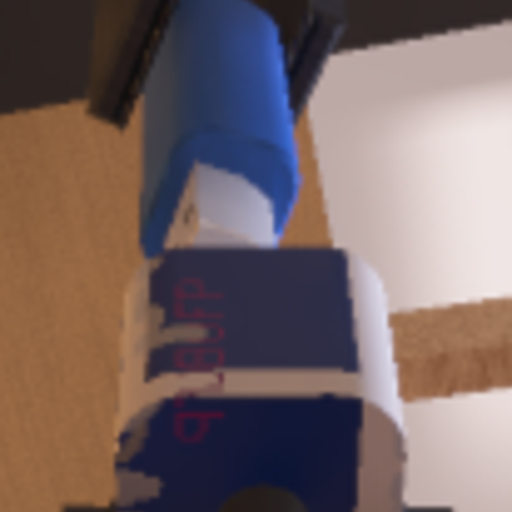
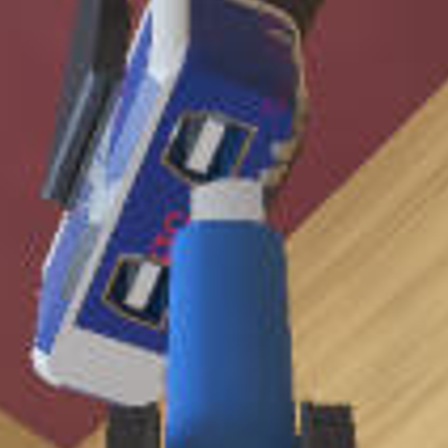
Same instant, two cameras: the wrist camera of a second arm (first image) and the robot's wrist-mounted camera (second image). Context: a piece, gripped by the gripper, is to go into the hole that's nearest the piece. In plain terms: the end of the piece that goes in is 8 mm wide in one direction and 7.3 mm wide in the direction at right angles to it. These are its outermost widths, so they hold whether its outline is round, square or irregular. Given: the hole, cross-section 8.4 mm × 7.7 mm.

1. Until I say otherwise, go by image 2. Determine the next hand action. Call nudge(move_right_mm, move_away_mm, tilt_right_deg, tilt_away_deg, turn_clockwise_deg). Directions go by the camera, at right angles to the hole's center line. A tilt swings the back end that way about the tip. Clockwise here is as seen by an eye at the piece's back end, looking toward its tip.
nudge(-2.1, -1.0, 0, -4, 20)
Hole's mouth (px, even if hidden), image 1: [255, 355]
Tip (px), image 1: [223, 278]
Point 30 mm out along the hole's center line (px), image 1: [248, 171]
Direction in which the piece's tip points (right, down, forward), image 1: [0.03, 0.62, -0.78]
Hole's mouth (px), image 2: [206, 149]
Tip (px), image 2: [226, 210]
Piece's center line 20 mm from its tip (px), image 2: [227, 325]
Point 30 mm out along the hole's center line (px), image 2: [207, 294]
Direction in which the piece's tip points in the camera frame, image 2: [0.01, -0.72, 0.69]
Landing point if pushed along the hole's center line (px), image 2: [224, 157]
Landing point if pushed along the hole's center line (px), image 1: [225, 356]
